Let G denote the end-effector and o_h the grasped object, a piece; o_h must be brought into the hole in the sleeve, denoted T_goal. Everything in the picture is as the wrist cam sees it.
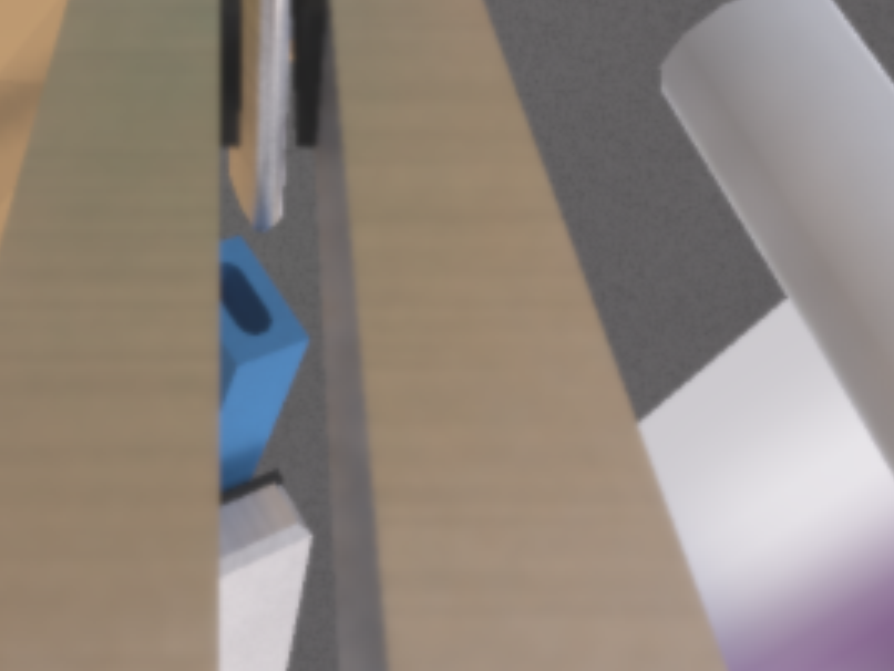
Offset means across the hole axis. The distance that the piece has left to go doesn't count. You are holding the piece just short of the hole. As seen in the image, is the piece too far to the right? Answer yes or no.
No

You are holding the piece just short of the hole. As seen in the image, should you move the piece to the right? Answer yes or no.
Yes

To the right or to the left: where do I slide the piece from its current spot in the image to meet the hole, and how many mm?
To the right, 1.6 mm

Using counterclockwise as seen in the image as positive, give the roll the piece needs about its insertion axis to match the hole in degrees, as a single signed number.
5

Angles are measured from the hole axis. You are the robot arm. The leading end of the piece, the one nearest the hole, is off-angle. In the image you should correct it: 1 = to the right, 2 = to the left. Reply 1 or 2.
2

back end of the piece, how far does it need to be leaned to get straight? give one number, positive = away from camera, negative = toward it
+11°
